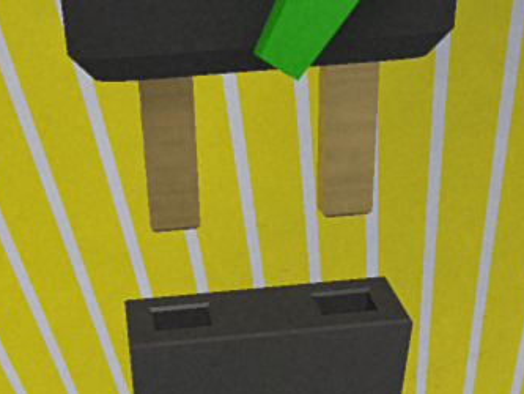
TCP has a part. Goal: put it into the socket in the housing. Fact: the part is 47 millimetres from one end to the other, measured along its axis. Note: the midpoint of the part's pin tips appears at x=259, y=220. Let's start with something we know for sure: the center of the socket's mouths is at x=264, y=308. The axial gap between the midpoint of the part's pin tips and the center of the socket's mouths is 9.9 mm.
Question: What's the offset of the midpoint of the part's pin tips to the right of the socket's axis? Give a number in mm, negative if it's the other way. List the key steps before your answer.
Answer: Tip at x=259, y=220, socket at x=264, y=308
Gap along the axis ≈ 9.9 mm
Pushed straight in, it lands at x=258, y=289
Its miss has a component of 6.6 px left
Scale that way ≈ 7.47 px/mm
Offset = 6.6 / 7.47 = 0.9 mm
Answer: -0.9

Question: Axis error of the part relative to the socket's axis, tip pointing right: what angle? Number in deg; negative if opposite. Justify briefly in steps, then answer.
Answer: Tip at x=259, y=220
20 mm back along its center line: x=256, y=48
If it were straight, that would be at x=263, y=53
The difference has a component of 6.7 px left
At about 8.7 px/mm, that's 6.7 / 8.7 = 0.8 mm
Its back end leans asin(0.8 / 20) = 2° that way, so its tip points right
Answer: 2

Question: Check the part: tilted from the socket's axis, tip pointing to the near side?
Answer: Yes

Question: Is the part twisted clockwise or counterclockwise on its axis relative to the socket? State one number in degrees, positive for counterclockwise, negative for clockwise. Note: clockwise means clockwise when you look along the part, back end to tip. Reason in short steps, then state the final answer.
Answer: Across its tip, its midline runs from x=150, y=229 to x=367, y=211
Matched to the socket, that would run from x=150, y=230 to x=367, y=210
So it's rolled about 1° clockwise
Answer: -1

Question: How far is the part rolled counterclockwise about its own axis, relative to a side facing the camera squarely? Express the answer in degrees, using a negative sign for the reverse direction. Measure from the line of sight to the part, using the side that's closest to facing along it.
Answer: 9

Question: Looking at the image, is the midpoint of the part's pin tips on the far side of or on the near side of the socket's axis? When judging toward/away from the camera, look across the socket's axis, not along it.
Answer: Far side

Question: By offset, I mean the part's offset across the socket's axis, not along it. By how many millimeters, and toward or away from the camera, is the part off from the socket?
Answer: 5.2 mm away from the camera.
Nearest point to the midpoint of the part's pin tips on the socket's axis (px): x=266, y=238
